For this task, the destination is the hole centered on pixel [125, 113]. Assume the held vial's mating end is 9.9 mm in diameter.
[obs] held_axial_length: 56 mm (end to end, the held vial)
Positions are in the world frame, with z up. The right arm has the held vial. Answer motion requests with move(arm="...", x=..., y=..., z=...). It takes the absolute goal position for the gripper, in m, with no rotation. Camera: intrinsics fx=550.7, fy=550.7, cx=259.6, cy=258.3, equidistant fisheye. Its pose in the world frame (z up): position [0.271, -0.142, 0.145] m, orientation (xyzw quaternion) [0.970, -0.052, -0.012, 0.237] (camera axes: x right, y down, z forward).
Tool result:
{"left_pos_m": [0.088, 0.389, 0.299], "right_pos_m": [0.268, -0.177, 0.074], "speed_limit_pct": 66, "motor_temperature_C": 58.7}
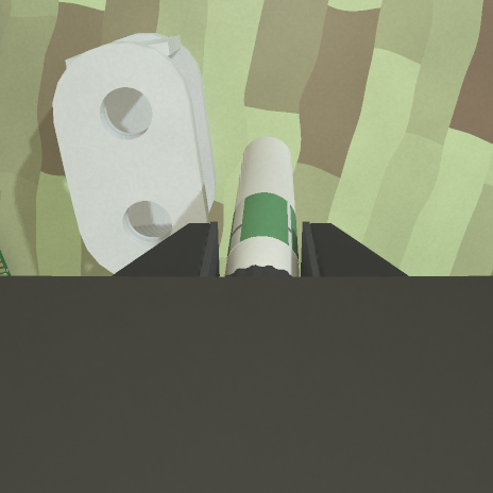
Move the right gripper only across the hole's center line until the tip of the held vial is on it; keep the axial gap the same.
move(arm="right", x=0.239, y=-0.166, z=0.074)
